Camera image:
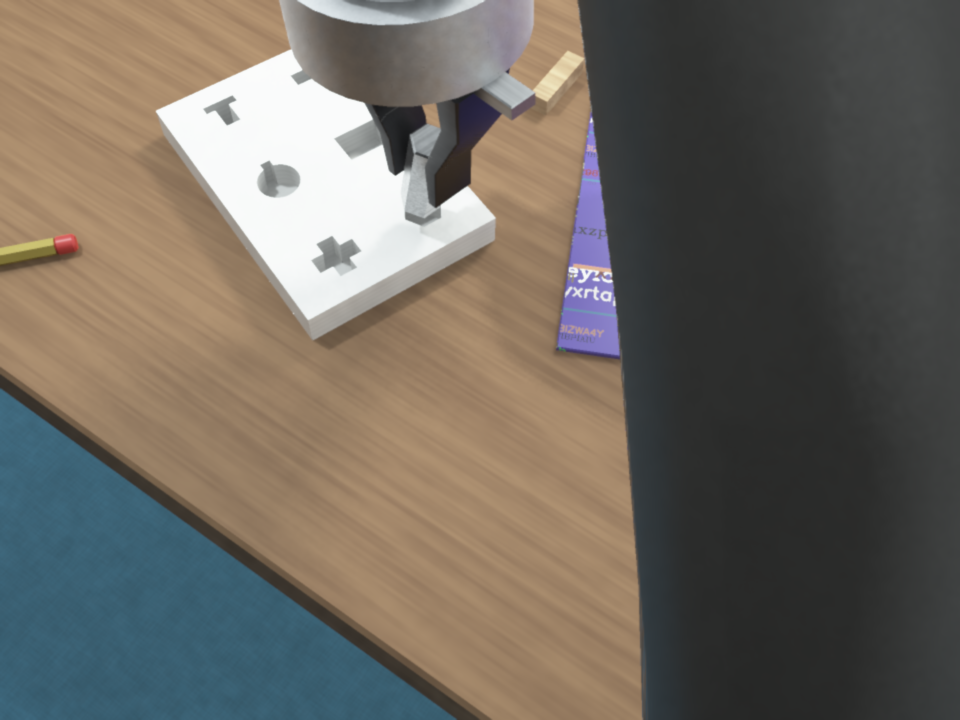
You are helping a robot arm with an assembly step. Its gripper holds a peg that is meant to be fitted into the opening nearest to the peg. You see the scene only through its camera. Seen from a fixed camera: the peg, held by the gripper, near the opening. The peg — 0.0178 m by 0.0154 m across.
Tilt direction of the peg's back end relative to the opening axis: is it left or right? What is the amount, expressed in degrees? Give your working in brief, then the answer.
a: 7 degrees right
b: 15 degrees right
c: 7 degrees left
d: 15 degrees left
Lower end at (420, 200)
30 mm back along its center line: (427, 161)
If it were straight, that would be at (417, 152)
The difference has a component of 9.7 px right
At about 2.53 px/mm, that's 9.7 / 2.53 = 3.8 mm
Its back end leans asin(3.8 / 30) = 7° that way, so its lower end points left
Answer: a
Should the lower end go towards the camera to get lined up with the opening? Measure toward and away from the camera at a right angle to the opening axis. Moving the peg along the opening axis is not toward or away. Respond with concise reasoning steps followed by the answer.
Lower end at (420, 200), opening at (422, 210)
Gap along the axis ≈ 11.1 mm
Pushed straight in, it lands at (420, 217)
Its miss has a component of 7.3 px towards the camera
Scale that way ≈ 1.84 px/mm
Offset = 7.3 / 1.84 = 4.0 mm
Answer: No
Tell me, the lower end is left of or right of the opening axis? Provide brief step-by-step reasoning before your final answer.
Lower end at (420, 200), opening at (422, 210)
Gap along the axis ≈ 11.1 mm
Pushed straight in, it lands at (420, 217)
Its miss has a component of 2.3 px left
Scale that way ≈ 2.33 px/mm
Offset = 2.3 / 2.33 = 1.0 mm
Answer: Left
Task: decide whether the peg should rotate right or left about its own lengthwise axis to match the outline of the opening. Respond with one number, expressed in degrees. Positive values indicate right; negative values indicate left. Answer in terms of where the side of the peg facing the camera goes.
-8
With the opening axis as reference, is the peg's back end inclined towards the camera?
Yes
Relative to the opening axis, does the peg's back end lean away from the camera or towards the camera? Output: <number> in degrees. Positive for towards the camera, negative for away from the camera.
8
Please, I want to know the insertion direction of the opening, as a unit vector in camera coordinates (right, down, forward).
[-0.02, 0.51, 0.86]
